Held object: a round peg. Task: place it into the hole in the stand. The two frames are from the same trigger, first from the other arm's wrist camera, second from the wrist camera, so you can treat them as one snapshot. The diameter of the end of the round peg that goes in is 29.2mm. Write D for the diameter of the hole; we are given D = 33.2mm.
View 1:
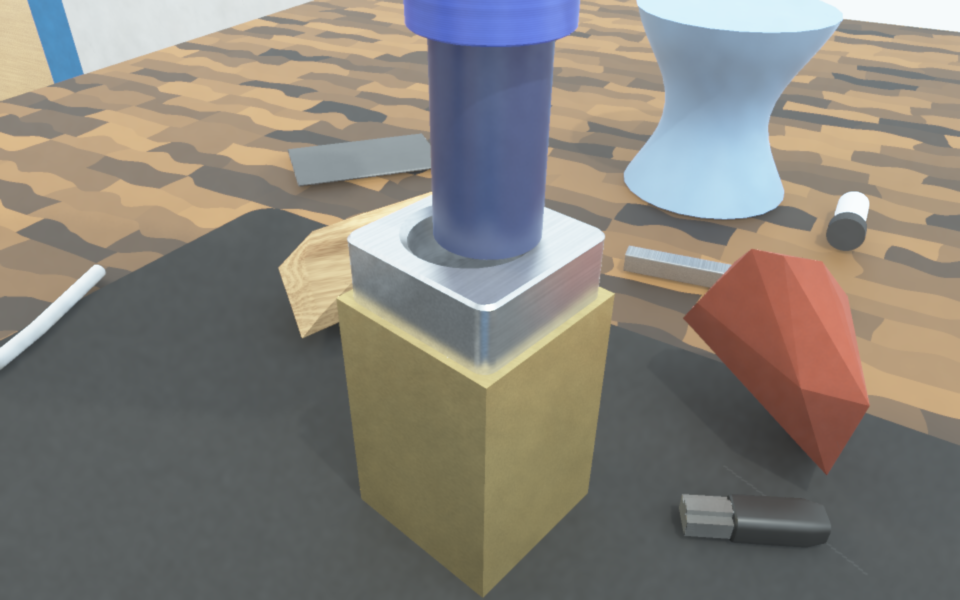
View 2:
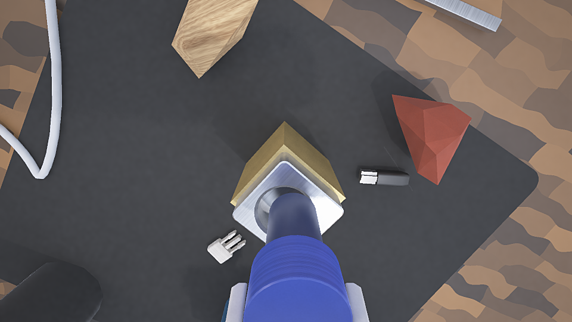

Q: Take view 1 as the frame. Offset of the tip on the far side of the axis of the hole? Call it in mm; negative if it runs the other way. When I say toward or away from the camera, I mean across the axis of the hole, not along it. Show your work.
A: View 1: tip at (487, 231), hole at (468, 231)
View 2: tip at (292, 214), hole at (284, 213)
Let g be the gap along the axis, d the offset away from view 1's camera, and s the offset to the right in view 1
s ≈ 5.1 mm
In view 1 it looks 0.1 mm out along the axis: 0.87 g + 0.49 d - 0.01 s = 0.1
In view 2 it looks 0.8 mm out along the axis: 0.47 g - 0.88 d - 0.01 s = 0.8
Solving: g = 0.6 mm, d = -0.7 mm
Final answer: -0.7
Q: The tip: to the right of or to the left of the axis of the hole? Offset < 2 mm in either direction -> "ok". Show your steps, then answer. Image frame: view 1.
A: Tip at (487, 231), hole at (468, 231)
Gap along the axis ≈ 0.6 mm
Pushed straight in, it lands at (487, 233)
Its miss has a component of 19.0 px to the right
Scale that way ≈ 3.74 px/mm
Offset = 19.0 / 3.74 = 5.1 mm
Final answer: Right
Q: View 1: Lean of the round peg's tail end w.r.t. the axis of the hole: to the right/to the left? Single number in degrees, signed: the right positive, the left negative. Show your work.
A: Tip at (487, 231)
50 mm back along its center line: (491, 38)
If it were straight, that would be at (490, 38)
The difference has a component of 0.3 px to the right
At about 4.39 px/mm, that's 0.3 / 4.39 = 0.1 mm
Its tail end leans asin(0.1 / 50) = 0° that way
Final answer: 0
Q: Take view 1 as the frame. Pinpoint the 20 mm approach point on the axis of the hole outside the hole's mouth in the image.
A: (468, 162)
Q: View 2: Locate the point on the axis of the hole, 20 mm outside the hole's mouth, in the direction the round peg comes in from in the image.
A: (284, 230)
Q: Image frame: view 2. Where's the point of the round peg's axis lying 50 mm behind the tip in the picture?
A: (295, 268)
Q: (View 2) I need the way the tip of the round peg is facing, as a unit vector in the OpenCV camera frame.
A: [0.00, -0.31, 0.95]
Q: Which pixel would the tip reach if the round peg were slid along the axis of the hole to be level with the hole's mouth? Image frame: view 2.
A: (292, 214)
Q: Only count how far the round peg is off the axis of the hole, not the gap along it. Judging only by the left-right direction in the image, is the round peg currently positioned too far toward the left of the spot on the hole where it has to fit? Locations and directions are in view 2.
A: No
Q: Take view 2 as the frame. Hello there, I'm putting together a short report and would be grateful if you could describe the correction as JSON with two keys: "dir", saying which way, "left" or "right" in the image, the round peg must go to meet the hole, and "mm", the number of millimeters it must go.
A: {"dir": "left", "mm": 5.1}
